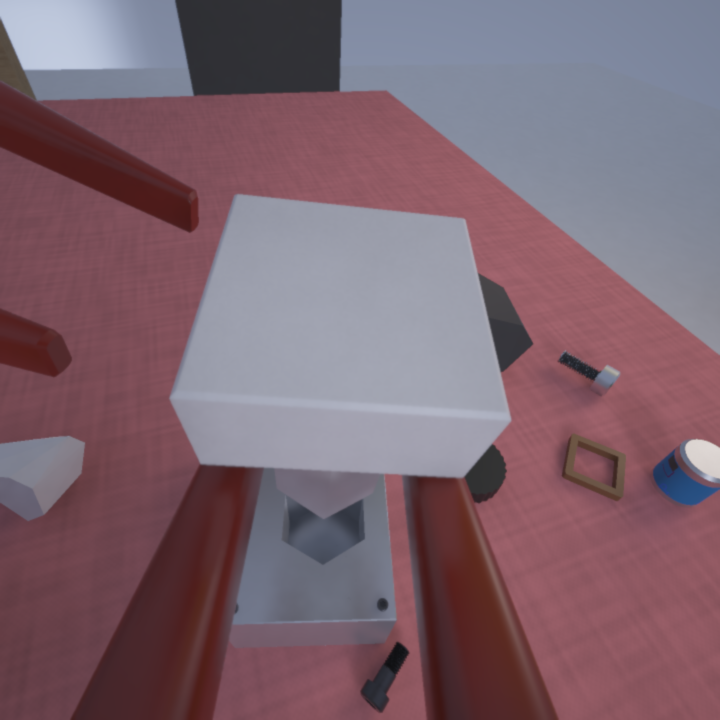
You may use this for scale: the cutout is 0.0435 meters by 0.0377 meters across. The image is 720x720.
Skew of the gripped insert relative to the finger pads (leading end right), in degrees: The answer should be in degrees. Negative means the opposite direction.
-6
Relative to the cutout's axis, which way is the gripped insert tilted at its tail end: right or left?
Right
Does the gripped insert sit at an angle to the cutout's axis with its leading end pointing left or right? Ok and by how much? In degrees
Left, 3°
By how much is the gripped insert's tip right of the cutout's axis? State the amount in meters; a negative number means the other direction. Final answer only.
0.0010
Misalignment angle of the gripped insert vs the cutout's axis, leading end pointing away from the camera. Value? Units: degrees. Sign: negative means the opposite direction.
7
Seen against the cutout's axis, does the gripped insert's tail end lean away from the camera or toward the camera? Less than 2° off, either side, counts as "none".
Toward
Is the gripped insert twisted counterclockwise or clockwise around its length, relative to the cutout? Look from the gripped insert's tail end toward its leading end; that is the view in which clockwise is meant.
Clockwise
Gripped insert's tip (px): [326, 464]
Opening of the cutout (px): [324, 516]
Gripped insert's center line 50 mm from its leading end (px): [335, 398]
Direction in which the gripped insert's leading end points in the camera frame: [-0.11, 0.58, 0.80]
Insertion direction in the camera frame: [-0.06, 0.68, 0.73]
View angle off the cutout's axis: 23°
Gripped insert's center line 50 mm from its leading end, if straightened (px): [327, 381]
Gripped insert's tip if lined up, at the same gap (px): [324, 466]
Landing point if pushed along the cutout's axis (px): [326, 514]
